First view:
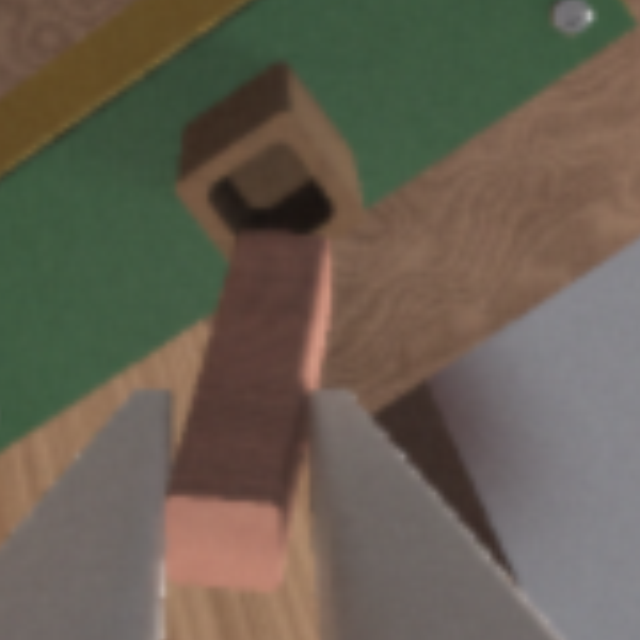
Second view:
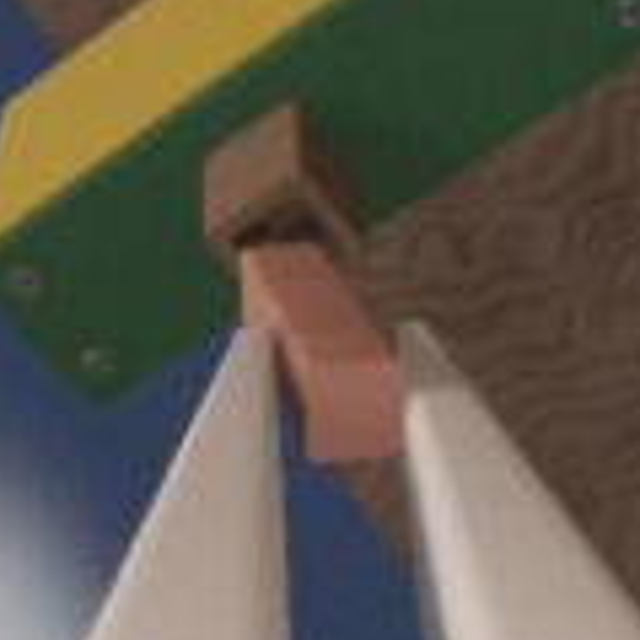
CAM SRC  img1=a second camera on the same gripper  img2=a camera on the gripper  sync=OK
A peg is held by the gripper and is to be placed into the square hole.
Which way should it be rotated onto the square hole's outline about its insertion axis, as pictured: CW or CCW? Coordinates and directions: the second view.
CCW
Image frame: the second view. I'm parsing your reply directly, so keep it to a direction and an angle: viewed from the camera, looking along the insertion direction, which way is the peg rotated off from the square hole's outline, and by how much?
clockwise 36°
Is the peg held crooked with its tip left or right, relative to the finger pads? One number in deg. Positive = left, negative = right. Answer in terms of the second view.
+8
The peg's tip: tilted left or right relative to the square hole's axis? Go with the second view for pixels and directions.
Left
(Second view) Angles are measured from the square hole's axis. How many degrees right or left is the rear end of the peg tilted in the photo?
9° right.
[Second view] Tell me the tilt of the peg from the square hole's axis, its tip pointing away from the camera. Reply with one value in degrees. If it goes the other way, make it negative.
+12
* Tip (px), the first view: [283, 273]
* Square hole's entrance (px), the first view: [271, 203]
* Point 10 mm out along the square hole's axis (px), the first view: [273, 238]
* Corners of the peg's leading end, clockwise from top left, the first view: [235, 229], [332, 235], [330, 316], [237, 309]
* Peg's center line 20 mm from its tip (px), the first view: [253, 409]
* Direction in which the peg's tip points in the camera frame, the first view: [0.14, -0.47, 0.87]
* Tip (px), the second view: [282, 284]
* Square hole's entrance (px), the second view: [288, 246]
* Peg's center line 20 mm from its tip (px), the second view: [320, 347]
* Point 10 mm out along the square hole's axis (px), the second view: [291, 292]
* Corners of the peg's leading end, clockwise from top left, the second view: [239, 247], [322, 241], [324, 320], [243, 327]
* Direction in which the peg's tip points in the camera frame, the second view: [-0.15, -0.38, 0.91]
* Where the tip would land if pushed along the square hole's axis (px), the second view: [279, 227]
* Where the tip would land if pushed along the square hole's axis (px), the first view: [280, 226]
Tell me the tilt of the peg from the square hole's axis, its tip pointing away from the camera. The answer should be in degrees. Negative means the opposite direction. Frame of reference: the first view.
-12
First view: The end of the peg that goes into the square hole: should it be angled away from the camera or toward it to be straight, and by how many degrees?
Away from the camera, 12°
